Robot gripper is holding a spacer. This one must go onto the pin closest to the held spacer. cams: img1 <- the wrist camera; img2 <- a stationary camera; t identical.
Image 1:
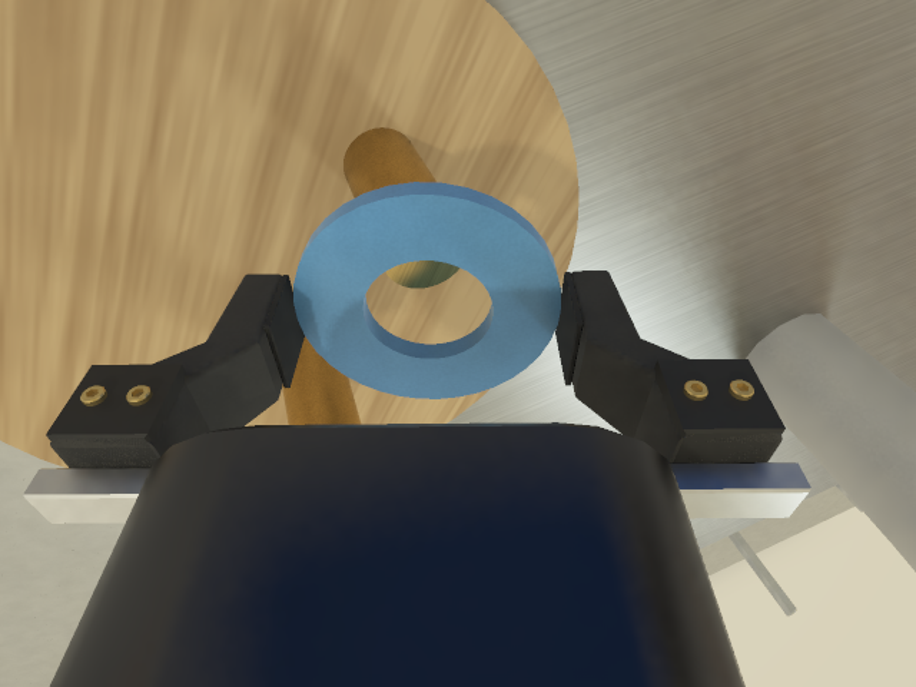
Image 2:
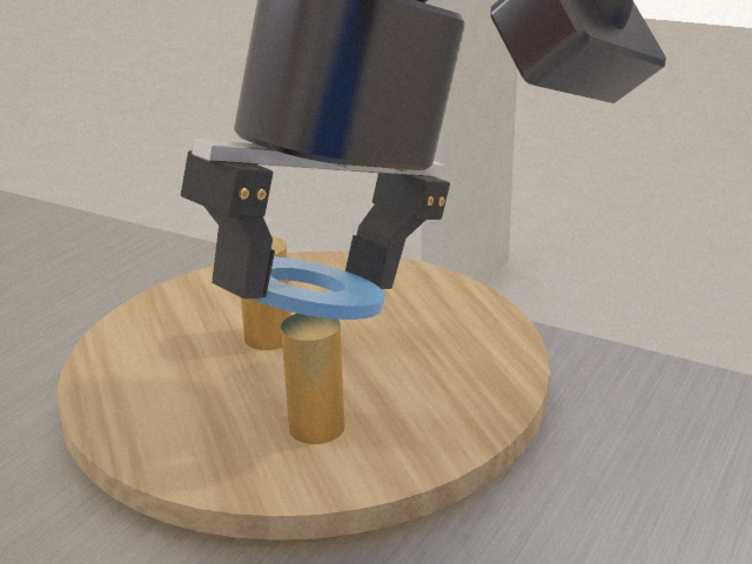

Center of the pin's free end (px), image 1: [426, 251]
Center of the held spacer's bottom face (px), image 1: [429, 299]
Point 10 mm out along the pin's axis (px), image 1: [438, 273]
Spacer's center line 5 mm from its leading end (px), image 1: [428, 312]
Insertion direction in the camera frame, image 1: [-0.33, -0.66, 0.68]
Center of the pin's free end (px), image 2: [310, 325]
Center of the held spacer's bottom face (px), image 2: [304, 292]
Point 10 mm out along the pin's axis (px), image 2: [309, 303]
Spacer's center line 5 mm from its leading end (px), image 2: [307, 280]
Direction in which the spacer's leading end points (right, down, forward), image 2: [-0.21, 0.95, 0.23]
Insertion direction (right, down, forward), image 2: [0.02, 0.89, 0.46]
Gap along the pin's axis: 11.6 mm
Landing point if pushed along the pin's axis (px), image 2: [306, 317]
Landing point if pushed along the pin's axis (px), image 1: [416, 272]

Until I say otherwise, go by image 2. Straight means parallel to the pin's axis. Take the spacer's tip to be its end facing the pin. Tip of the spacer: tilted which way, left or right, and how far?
15° to the left

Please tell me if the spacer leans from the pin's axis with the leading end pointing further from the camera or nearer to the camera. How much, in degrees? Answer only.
12° nearer

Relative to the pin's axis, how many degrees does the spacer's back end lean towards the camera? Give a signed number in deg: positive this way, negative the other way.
-12

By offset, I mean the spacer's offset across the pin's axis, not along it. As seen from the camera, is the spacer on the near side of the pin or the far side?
far

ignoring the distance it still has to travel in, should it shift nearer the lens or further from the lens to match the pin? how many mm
nearer the lens, 6.7 mm

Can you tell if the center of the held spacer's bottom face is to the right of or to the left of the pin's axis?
Left
